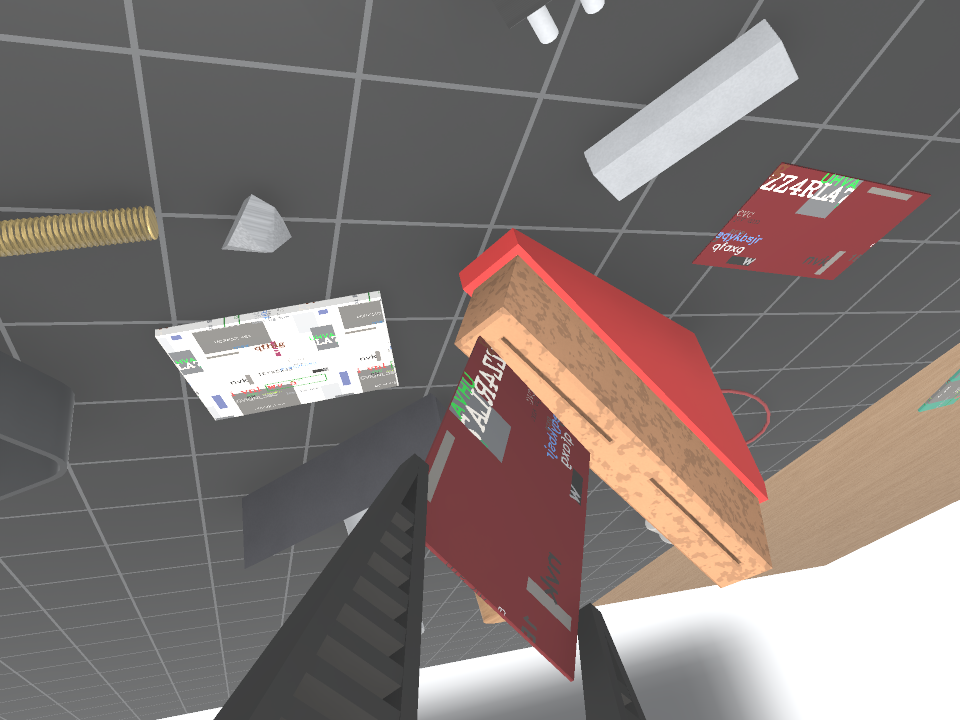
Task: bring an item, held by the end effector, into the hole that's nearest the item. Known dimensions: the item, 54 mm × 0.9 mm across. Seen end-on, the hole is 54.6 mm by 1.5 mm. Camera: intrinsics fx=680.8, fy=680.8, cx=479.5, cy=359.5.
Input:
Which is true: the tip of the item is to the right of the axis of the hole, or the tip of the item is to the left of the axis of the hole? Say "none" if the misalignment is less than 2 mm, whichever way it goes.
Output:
Left
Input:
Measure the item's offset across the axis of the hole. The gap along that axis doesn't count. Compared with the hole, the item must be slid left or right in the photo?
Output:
Right
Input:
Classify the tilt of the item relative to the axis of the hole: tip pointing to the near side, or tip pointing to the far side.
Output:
Far side
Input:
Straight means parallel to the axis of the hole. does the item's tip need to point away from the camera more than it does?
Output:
no
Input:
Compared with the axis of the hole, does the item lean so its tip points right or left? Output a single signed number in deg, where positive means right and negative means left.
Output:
1
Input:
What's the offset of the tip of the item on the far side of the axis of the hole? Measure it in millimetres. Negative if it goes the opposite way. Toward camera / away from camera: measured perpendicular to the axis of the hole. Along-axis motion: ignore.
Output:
-4
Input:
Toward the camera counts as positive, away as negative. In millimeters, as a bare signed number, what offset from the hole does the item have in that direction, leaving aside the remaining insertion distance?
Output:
4
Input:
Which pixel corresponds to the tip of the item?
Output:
(535, 396)
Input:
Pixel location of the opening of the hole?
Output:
(558, 392)
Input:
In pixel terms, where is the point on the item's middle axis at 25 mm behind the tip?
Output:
(526, 440)
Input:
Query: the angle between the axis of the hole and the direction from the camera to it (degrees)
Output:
38
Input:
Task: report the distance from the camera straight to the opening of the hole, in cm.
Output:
22.7 cm
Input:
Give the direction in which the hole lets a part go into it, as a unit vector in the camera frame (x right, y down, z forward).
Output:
[0.17, -0.58, 0.80]
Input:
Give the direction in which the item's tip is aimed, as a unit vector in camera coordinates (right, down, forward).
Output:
[0.18, -0.46, 0.87]
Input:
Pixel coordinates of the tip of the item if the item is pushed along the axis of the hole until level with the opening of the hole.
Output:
(538, 379)
